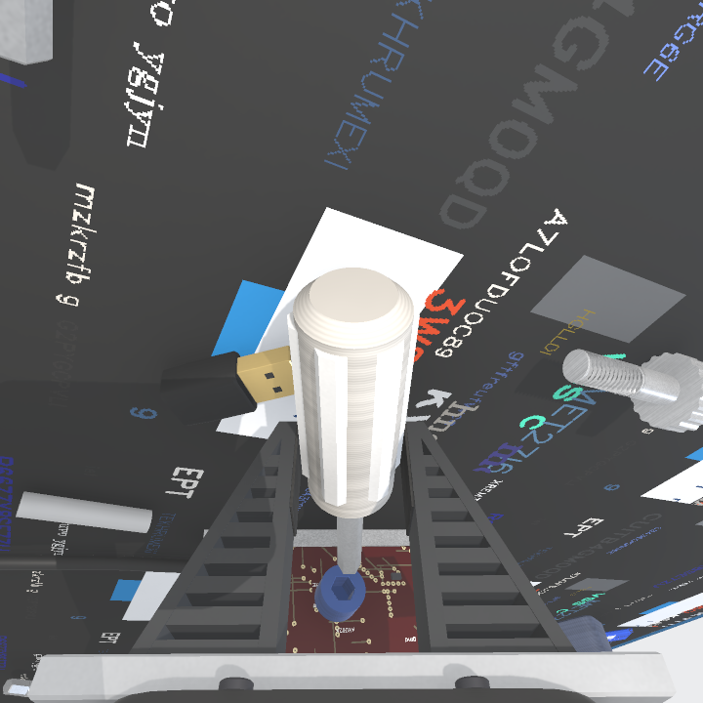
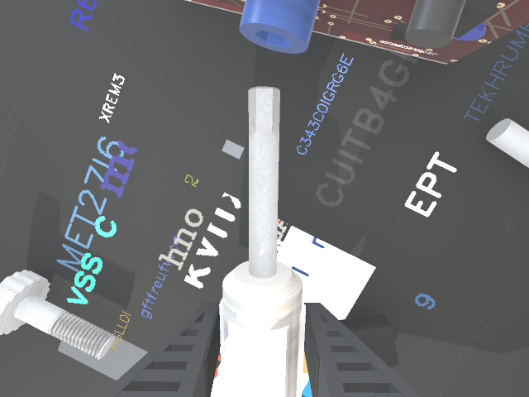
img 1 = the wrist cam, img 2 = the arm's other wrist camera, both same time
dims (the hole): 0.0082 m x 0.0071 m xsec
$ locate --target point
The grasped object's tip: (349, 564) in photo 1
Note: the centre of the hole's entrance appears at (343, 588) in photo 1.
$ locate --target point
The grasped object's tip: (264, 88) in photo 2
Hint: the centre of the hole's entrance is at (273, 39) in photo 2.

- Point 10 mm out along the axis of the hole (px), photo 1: (351, 576)
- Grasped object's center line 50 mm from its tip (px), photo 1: (350, 477)
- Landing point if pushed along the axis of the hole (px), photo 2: (274, 46)
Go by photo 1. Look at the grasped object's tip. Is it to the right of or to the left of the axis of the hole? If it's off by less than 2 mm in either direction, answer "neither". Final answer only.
neither
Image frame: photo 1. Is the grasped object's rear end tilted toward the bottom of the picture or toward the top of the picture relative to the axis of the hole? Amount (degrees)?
Up, 2.7°
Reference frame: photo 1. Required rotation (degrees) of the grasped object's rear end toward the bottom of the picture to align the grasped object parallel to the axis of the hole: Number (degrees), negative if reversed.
2.7
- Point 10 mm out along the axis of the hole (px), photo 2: (261, 87)
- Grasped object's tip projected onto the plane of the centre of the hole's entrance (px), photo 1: (342, 575)
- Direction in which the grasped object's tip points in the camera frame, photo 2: [0.01, -0.97, -0.24]
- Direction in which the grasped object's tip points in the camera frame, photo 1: [-0.01, 0.72, 0.70]
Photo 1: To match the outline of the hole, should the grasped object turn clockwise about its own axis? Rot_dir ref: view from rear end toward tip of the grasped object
No
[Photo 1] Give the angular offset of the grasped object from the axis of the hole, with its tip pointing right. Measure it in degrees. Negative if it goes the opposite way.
14.2
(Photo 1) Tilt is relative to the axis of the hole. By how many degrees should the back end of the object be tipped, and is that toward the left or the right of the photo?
14.2°, toward the right.
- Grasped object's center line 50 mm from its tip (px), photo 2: (262, 284)
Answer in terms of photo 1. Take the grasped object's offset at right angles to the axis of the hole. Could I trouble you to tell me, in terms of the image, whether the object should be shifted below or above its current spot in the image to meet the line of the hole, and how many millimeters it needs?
Below, 4.0 mm
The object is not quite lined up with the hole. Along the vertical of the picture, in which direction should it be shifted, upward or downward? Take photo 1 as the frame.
Downward
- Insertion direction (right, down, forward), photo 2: [0.26, -0.95, -0.18]
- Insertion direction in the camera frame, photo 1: [-0.26, 0.66, 0.71]
